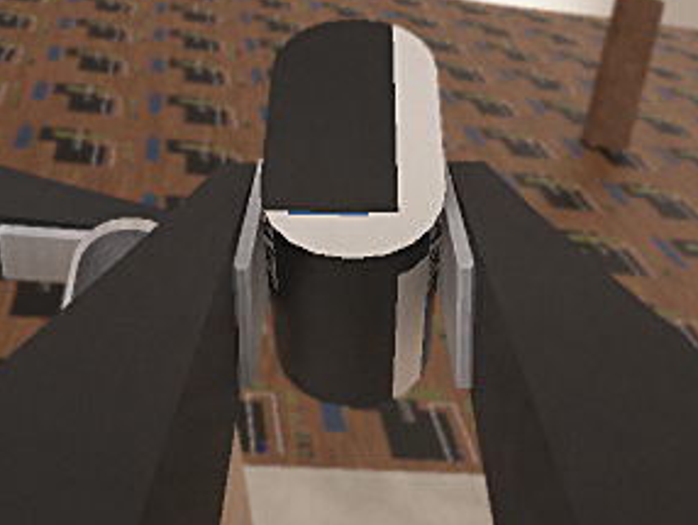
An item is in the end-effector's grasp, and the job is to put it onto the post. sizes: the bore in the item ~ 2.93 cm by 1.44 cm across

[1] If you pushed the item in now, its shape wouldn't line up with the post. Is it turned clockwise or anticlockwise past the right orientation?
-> It's turned clockwise past it.
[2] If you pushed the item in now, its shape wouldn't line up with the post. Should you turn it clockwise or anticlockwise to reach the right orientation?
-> Turn it anticlockwise.
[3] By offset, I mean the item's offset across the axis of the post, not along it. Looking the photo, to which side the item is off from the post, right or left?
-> Right
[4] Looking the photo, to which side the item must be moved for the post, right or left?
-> Left
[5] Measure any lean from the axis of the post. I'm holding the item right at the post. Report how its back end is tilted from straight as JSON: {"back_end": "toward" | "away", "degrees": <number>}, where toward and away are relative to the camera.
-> {"back_end": "away", "degrees": 3.6}
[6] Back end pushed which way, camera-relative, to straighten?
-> Toward the camera.
